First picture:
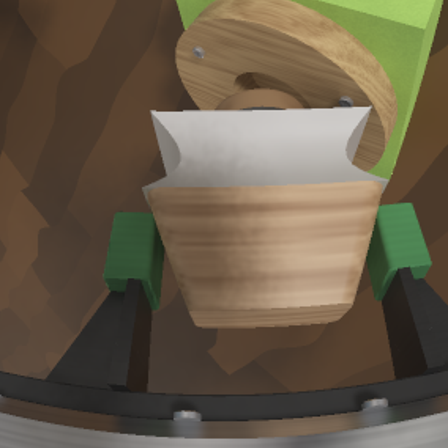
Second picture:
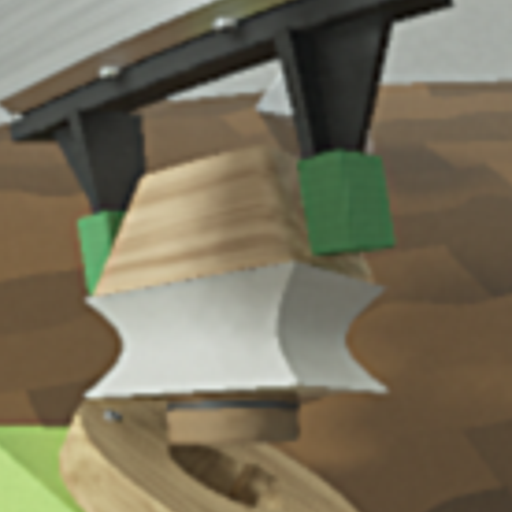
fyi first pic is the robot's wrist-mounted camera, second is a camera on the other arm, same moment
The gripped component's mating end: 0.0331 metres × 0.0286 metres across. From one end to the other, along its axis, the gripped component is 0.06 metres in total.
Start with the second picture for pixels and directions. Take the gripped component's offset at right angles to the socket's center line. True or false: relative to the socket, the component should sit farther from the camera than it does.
True
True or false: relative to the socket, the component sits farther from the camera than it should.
False
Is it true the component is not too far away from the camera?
Yes
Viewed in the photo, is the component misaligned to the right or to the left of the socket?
Left
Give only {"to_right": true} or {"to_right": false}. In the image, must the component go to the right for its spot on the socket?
{"to_right": true}
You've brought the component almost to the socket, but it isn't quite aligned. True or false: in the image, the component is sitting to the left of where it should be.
True
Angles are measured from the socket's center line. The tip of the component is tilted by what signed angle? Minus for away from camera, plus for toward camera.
+15°
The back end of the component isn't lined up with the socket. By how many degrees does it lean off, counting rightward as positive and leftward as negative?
-28°
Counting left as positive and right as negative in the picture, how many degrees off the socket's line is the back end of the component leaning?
28°
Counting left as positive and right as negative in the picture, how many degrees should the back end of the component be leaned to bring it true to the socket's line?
-28°
